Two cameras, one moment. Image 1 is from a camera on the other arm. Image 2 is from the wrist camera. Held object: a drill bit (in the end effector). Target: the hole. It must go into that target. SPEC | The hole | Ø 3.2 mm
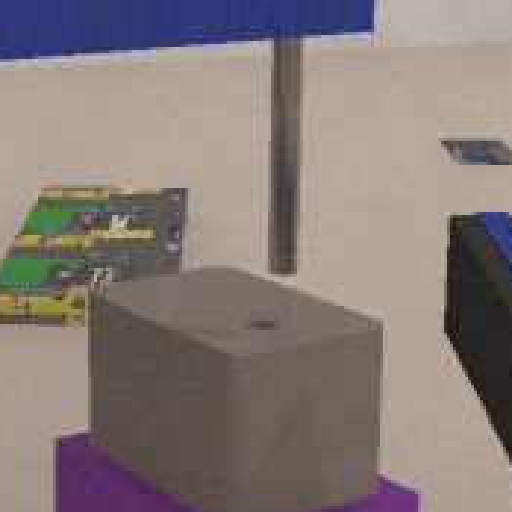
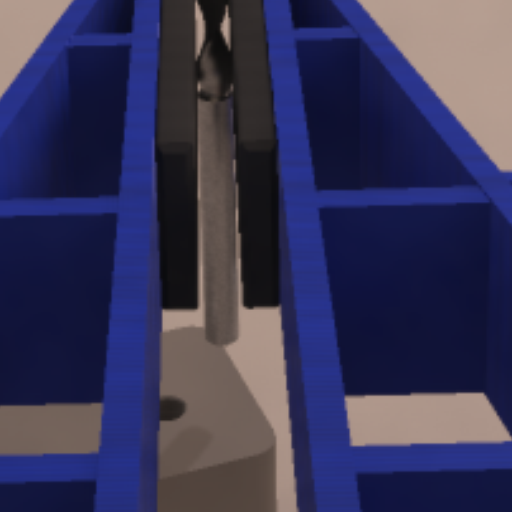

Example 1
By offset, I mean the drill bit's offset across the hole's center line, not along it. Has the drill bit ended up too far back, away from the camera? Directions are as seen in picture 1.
No
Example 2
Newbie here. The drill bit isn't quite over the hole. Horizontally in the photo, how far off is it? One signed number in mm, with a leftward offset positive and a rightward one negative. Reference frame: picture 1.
-2 mm
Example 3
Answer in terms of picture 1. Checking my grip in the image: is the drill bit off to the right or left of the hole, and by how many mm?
Right, 2 mm
